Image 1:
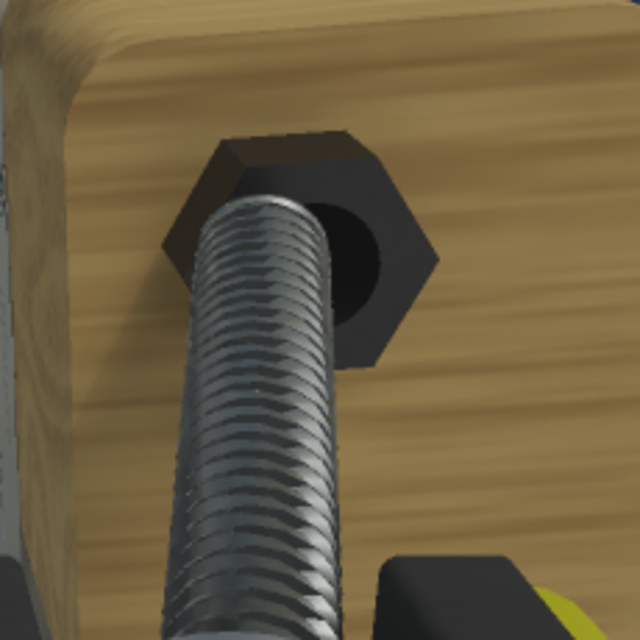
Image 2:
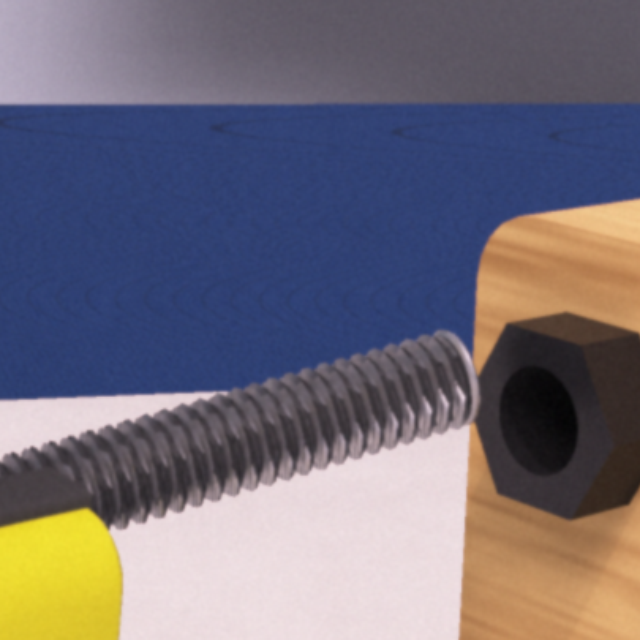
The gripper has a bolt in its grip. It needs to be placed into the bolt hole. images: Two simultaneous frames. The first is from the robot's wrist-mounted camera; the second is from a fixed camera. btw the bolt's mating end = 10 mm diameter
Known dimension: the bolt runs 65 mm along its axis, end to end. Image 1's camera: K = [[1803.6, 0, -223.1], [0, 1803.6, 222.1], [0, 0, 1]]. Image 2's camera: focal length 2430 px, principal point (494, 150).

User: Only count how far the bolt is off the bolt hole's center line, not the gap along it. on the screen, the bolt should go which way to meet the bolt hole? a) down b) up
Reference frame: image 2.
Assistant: a
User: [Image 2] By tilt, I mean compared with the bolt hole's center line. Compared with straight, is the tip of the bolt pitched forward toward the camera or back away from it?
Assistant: The tip is pitched forward toward the camera.
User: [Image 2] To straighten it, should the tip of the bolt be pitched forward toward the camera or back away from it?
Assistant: The tip should be pitched back away from the camera.
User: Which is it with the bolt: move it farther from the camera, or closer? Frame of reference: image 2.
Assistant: Move it closer to the camera, 3.5 mm.
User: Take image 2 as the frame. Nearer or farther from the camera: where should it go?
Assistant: nearer
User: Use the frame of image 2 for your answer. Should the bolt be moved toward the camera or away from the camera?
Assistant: toward the camera
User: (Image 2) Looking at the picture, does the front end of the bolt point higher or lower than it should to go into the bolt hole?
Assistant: higher
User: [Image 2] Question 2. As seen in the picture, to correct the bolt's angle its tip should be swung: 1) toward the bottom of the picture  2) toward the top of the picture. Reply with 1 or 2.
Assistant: 1
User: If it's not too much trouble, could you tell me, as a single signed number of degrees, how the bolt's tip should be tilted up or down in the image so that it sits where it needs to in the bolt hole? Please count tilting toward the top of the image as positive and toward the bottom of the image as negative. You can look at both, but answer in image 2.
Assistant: -4°
